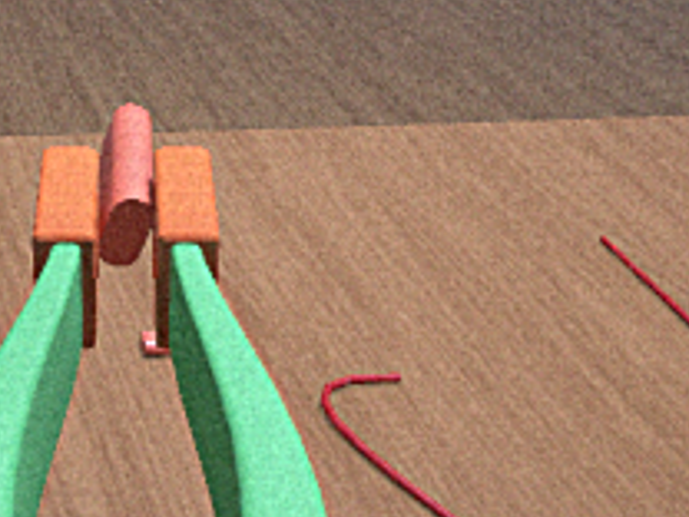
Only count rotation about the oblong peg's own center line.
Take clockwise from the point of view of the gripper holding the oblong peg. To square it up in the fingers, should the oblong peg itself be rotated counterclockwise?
Yes
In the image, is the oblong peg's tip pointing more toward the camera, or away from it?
Away
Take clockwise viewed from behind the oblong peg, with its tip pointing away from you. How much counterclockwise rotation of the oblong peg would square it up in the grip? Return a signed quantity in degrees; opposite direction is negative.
19
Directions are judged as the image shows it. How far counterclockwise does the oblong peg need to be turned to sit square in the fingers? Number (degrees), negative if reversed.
19
